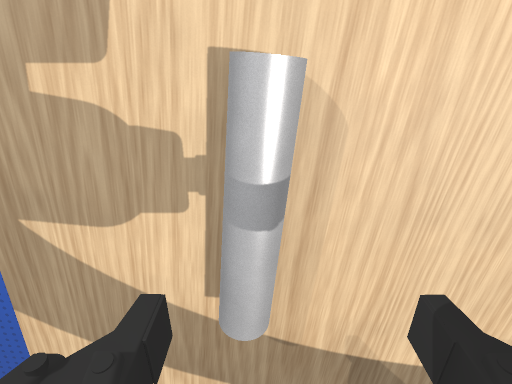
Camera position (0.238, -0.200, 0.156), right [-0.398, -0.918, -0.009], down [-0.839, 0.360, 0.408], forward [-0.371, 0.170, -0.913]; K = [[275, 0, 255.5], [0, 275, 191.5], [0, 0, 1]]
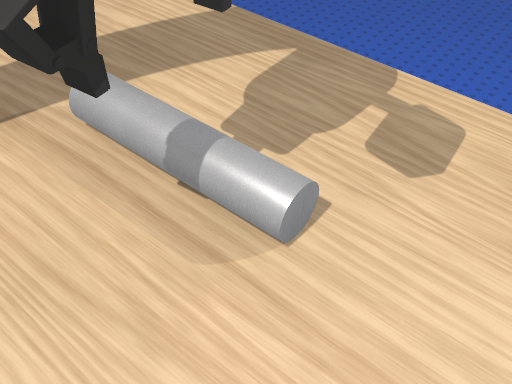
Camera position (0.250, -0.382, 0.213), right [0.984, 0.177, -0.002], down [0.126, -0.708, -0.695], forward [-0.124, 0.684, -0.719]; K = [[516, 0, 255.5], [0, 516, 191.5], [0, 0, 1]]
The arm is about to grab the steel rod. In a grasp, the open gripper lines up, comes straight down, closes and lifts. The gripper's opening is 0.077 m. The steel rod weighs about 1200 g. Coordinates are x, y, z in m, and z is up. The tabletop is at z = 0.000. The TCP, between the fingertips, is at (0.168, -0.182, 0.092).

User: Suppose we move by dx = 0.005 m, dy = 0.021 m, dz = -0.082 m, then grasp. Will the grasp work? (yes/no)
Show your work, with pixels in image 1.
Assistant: Open fingertips: (176, 207) and (305, 207)
Their height above the table: 0.010 m
Way in: clear.
The fingers overlap it by 0.025 m from their tips.
Width at the pads: 0.035 m
Once gripped, the pads press on it head-on.
Weight: about 1200 g
Center of mass: (253, 214), 0.001 m horizontally from the middle of where it's gripped
The pads can hold that.
Answer: yes
